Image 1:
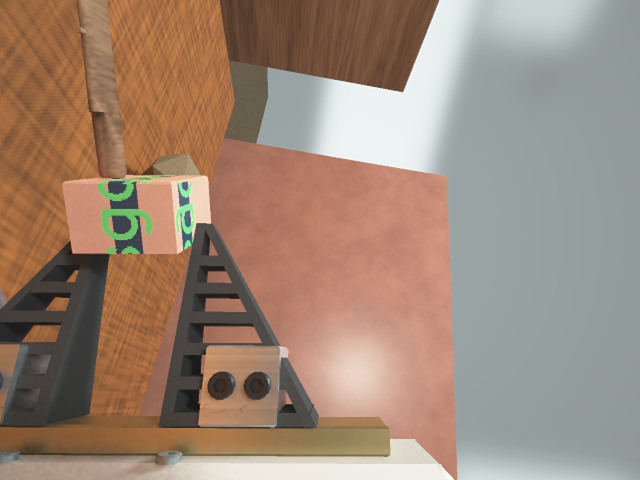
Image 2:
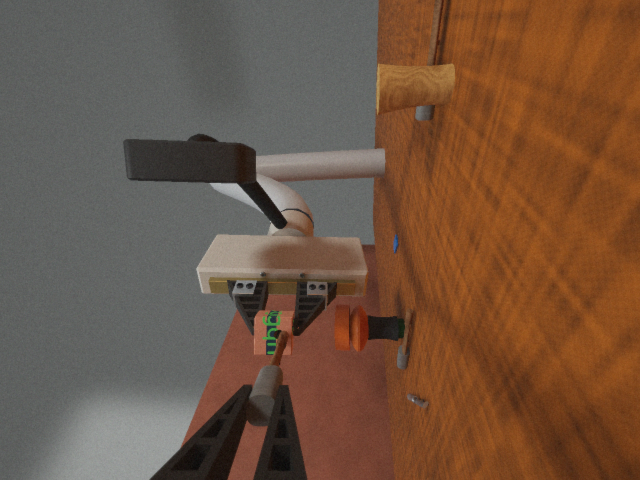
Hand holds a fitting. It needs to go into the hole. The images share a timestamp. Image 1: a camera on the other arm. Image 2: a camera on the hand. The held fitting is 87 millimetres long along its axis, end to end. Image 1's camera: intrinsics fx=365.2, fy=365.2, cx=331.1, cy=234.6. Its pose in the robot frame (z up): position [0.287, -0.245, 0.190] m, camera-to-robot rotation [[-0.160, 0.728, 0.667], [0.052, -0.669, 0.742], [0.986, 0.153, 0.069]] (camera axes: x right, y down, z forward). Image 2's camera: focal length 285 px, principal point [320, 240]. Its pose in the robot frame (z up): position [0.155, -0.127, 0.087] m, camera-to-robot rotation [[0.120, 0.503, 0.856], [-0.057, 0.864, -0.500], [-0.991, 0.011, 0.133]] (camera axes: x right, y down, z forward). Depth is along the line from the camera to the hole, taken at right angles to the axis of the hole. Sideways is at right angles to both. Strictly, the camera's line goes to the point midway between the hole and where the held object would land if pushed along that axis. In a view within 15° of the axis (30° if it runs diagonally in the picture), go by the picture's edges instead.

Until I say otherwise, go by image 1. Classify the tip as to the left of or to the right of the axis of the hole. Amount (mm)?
3 mm left

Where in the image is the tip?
[113, 177]

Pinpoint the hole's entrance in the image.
[127, 178]

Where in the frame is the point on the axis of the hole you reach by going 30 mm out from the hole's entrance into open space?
[113, 55]

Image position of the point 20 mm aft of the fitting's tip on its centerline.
[104, 97]

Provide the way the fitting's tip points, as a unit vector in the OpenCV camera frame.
[-0.01, 0.98, 0.22]

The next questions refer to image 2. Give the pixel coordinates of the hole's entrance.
[279, 334]

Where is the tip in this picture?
[284, 334]

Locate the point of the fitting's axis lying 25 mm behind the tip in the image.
[280, 348]

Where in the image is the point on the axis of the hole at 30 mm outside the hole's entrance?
[272, 352]

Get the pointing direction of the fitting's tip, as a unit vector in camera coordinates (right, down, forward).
[-0.02, 0.01, 1.00]

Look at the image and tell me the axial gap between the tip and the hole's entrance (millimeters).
0

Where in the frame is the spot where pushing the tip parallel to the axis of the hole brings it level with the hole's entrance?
[284, 334]

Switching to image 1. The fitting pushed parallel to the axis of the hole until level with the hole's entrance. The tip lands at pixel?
[113, 178]

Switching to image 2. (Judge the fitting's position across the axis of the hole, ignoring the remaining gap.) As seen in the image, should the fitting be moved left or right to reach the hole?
Left

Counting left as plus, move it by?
3 mm

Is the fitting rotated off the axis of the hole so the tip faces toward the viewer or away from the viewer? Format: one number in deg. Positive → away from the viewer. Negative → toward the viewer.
0

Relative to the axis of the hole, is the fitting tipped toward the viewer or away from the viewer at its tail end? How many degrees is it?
0°
